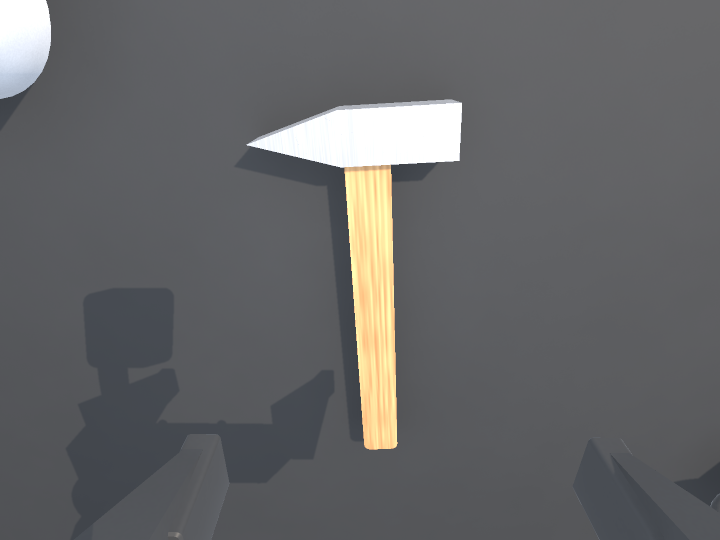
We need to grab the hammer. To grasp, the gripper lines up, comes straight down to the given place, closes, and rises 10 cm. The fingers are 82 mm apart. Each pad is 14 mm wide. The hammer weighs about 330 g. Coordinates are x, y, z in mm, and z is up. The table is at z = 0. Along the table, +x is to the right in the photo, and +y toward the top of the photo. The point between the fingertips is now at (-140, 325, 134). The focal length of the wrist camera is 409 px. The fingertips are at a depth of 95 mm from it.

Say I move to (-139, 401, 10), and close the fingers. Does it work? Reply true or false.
false
